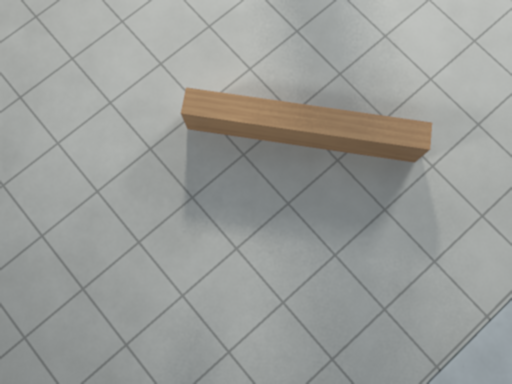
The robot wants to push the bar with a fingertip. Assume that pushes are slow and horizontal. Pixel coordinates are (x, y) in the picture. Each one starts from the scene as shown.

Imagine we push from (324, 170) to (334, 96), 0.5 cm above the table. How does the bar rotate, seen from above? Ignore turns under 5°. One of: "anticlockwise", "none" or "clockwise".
anticlockwise

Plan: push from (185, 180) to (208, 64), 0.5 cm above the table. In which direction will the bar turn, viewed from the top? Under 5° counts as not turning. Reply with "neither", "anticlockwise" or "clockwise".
clockwise

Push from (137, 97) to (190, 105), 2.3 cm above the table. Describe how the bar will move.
It slides along with almost no turn.

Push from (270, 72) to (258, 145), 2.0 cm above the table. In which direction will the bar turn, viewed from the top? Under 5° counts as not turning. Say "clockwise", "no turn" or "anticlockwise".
anticlockwise

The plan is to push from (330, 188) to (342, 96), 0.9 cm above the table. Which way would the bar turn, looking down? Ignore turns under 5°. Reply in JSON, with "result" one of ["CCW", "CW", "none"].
{"result": "CCW"}

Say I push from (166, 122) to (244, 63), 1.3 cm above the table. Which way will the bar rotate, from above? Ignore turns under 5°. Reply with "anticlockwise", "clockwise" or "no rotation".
clockwise
